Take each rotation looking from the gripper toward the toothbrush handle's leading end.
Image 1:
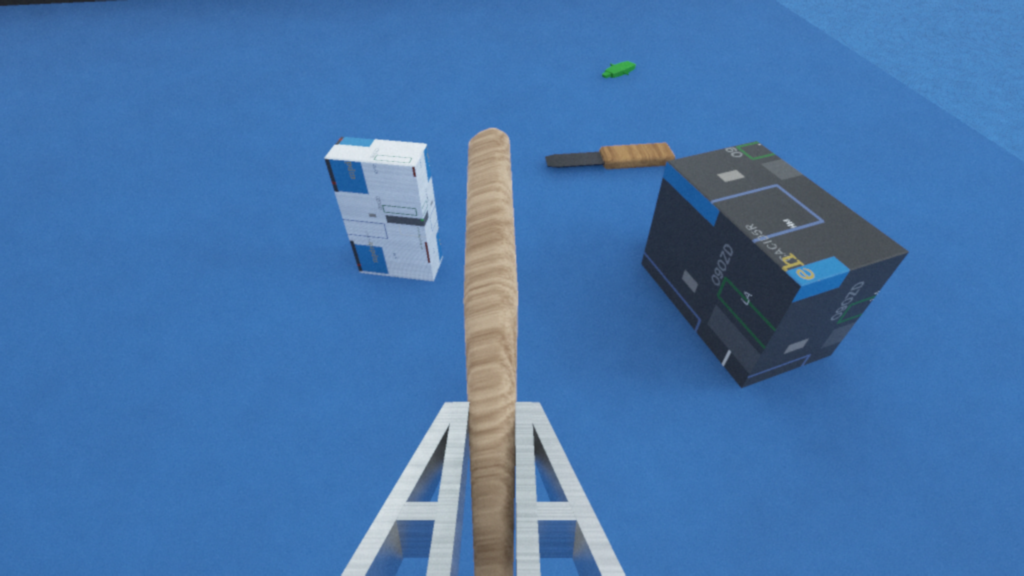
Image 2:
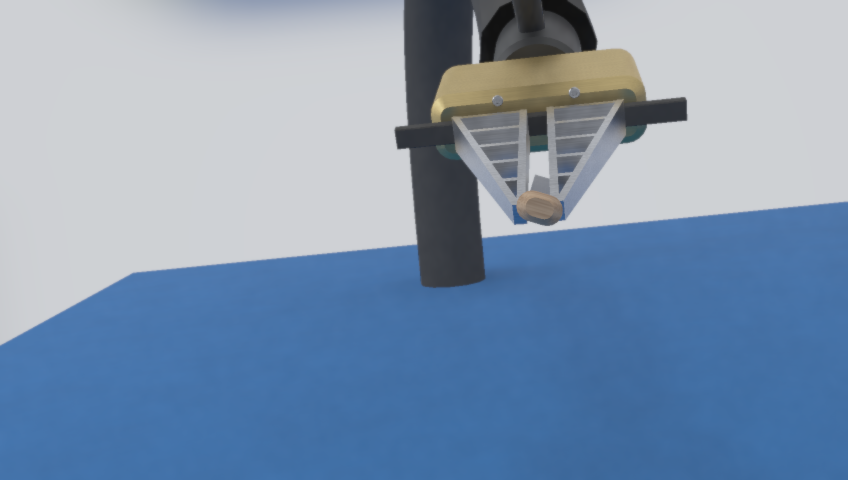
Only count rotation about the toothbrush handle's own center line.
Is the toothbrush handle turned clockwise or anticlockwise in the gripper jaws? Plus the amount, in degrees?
22 degrees anticlockwise
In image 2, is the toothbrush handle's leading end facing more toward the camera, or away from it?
Toward
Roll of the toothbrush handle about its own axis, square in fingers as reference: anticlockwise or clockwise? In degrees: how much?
22 degrees anticlockwise
